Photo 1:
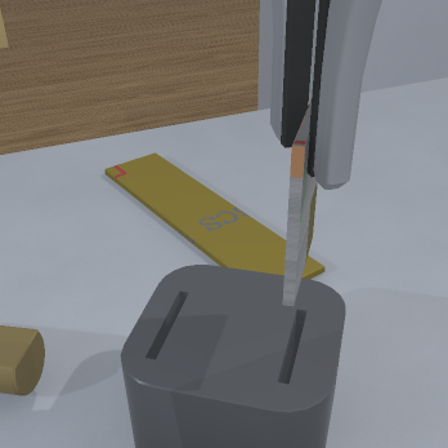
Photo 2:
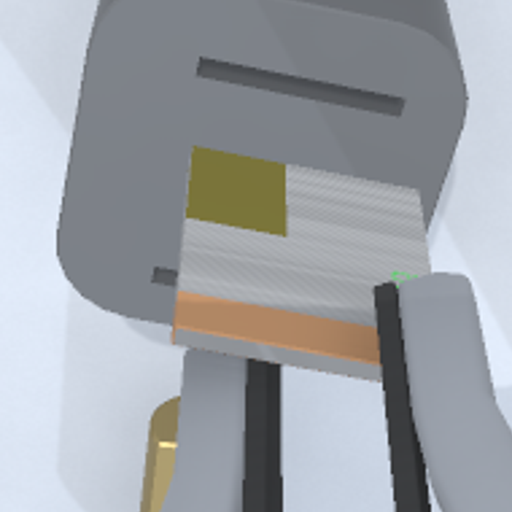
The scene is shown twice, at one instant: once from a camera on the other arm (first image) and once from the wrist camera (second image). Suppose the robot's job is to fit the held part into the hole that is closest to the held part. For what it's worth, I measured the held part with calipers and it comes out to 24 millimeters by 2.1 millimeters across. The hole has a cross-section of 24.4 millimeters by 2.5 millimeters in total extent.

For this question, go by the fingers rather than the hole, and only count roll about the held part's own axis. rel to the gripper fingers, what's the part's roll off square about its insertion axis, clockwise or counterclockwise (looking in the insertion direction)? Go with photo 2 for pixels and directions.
clockwise
